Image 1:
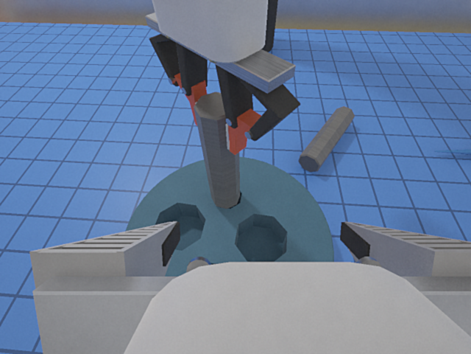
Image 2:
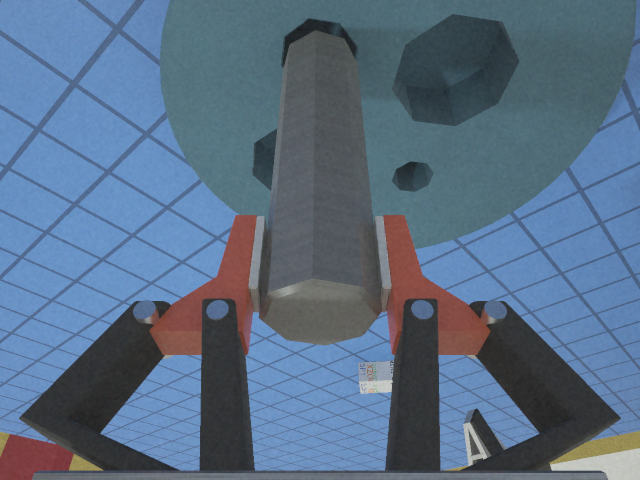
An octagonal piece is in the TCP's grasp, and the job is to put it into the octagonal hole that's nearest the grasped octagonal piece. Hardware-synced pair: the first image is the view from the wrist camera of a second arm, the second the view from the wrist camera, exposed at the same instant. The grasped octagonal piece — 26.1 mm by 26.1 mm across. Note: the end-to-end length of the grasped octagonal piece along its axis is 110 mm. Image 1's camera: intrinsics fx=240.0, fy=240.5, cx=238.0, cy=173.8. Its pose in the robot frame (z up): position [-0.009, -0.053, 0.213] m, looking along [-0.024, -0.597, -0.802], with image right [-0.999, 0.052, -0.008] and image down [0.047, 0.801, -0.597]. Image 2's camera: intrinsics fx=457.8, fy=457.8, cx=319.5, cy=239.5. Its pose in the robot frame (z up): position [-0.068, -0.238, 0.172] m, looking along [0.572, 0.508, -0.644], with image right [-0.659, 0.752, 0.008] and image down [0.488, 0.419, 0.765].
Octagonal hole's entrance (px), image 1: (227, 195)
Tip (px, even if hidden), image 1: (225, 197)
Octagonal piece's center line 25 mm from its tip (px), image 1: (224, 182)
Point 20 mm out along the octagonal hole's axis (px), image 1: (226, 184)
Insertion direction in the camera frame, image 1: [0.01, 0.60, 0.80]
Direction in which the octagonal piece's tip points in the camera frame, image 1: [0.01, 0.60, 0.80]
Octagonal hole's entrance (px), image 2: (318, 56)
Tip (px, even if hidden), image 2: (319, 65)
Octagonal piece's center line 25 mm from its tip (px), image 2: (319, 103)
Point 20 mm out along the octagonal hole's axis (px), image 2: (319, 86)
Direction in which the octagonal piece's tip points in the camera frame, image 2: [0.00, -0.76, 0.64]
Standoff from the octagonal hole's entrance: 1.4 mm
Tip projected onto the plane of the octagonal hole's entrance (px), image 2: (319, 63)
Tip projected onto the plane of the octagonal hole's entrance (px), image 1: (225, 197)
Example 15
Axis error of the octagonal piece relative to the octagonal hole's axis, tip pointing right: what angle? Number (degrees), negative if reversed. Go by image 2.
0
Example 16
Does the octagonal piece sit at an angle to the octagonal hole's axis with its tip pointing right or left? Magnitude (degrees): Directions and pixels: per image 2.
0 degrees
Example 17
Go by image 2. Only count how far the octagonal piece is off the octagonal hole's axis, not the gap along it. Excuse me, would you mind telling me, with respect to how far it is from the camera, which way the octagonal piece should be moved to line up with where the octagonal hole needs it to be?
Nearer the camera
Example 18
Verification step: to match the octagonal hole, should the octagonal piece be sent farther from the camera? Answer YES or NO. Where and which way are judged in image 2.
NO
